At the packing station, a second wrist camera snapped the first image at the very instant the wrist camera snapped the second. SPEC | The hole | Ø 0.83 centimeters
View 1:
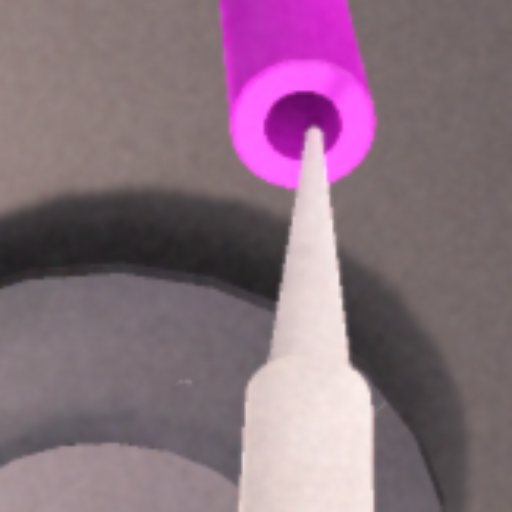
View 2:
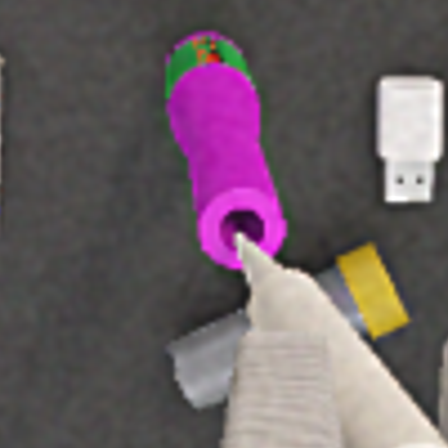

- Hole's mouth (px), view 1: (302, 125)
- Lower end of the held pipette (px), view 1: (314, 133)
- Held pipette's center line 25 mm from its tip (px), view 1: (310, 282)
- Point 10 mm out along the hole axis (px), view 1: (310, 167)
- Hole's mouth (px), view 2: (242, 229)
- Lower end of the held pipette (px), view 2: (237, 236)
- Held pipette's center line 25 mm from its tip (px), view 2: (264, 276)
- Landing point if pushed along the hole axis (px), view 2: (236, 231)
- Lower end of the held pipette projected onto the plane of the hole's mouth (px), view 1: (312, 123)

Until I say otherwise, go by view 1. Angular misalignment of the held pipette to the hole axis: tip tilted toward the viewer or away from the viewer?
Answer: Toward

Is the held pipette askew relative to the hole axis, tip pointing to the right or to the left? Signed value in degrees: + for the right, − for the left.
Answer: 6

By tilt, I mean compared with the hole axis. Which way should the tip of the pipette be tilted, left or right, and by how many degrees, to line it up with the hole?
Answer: Left, 6 degrees

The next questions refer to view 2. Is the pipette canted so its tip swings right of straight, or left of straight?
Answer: Left
